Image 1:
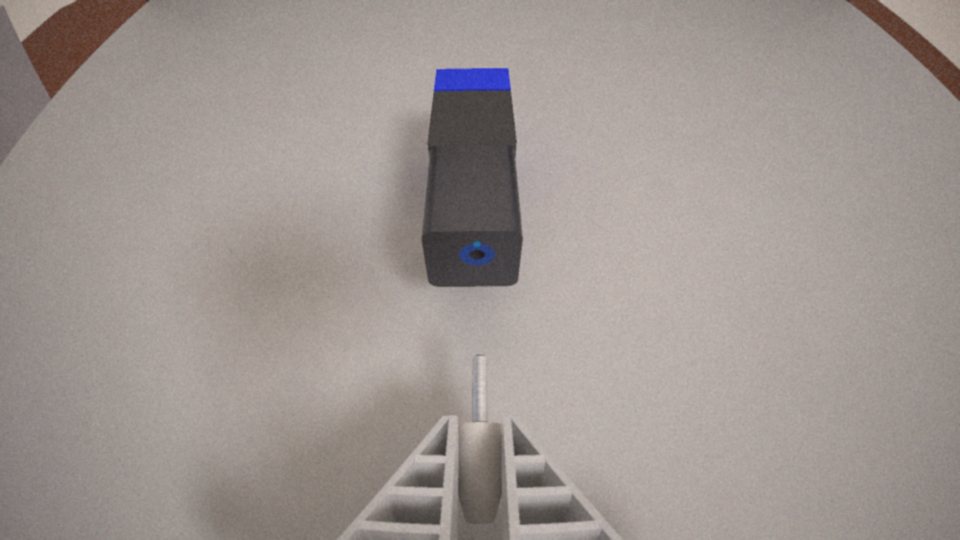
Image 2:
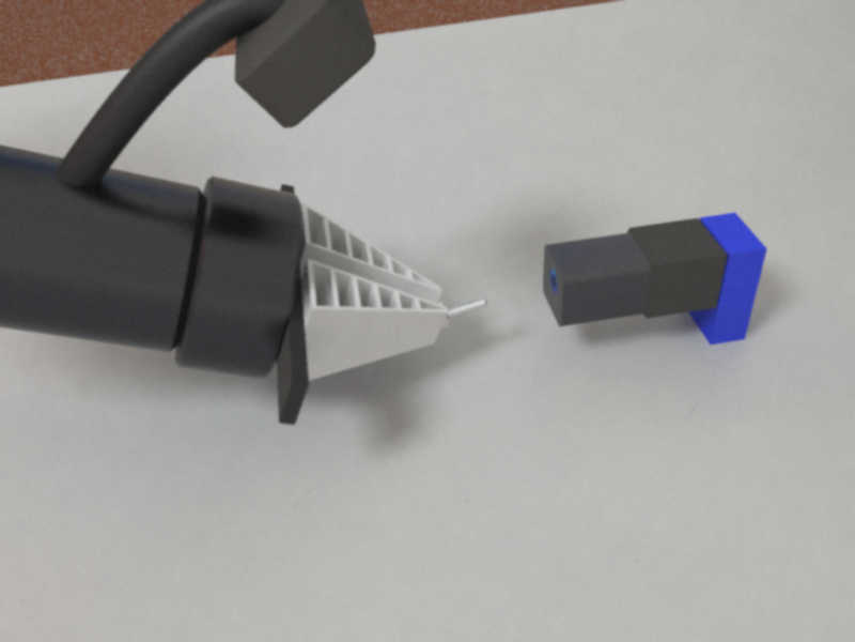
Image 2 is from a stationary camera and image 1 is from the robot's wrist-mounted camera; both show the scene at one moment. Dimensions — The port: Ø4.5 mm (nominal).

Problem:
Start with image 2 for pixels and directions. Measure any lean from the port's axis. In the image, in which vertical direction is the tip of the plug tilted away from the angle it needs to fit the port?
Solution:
Up

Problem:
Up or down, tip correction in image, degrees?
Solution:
Down 9°

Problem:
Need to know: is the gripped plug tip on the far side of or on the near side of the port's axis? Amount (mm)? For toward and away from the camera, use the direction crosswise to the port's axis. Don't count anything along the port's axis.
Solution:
2.7 mm to the far side

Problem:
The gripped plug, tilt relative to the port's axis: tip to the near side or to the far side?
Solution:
Near side

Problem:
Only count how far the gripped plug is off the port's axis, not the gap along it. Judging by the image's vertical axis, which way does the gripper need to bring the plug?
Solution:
Up

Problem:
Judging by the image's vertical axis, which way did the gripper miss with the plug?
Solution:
Down
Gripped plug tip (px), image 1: (479, 355)
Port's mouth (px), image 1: (477, 254)
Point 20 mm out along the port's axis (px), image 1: (477, 315)
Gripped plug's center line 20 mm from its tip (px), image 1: (479, 431)
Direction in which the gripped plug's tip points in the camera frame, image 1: [0.00, -0.91, 0.41]
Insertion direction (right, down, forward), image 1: [-0.01, -0.81, 0.58]
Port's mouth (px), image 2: (553, 281)
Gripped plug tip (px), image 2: (486, 301)
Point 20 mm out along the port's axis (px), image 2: (507, 288)
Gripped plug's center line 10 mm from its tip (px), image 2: (463, 308)
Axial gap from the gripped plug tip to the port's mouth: 29.3 mm
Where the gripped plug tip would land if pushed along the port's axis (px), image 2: (553, 291)
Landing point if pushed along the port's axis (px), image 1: (478, 264)
